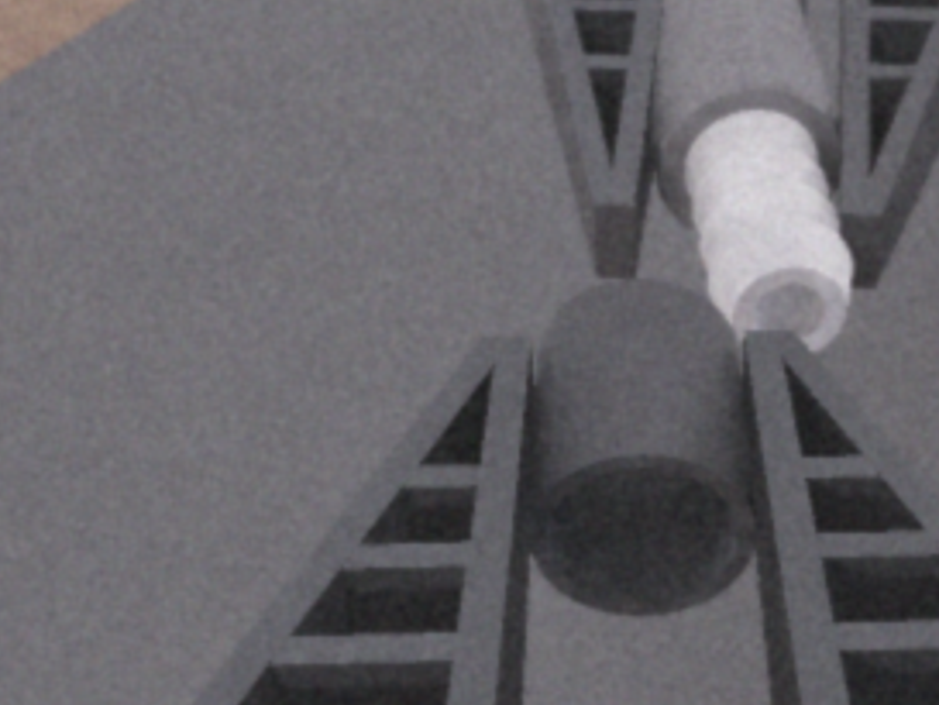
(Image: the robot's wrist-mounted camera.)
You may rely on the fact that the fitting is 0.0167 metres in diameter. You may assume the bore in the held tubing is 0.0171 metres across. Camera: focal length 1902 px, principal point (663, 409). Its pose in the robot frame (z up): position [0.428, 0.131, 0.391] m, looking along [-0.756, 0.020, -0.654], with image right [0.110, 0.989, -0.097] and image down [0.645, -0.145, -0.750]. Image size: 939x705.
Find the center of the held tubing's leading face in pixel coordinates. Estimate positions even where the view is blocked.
(638, 358)
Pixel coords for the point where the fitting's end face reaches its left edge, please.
(733, 325)
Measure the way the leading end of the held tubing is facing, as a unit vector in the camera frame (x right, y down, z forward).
[-0.03, -0.66, 0.75]
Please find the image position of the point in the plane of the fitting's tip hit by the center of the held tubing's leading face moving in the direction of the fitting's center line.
(617, 229)
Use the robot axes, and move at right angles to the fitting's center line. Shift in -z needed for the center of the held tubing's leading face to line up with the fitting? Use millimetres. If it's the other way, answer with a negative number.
+15
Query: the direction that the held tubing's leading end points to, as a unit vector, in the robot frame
[-1.00, 0.08, 0.00]
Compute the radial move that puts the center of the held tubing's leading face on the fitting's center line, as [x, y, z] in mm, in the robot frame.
[0.0, 17.9, -14.9]
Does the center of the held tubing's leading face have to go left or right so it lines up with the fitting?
right
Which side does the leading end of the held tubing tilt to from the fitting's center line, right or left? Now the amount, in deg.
5° right
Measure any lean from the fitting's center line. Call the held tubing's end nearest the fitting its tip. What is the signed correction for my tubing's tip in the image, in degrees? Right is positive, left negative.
-5°
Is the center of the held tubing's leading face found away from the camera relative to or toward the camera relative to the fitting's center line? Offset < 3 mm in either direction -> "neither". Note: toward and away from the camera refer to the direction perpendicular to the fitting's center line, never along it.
toward
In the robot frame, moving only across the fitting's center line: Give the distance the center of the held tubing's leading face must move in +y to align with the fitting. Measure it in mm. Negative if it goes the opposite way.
+18
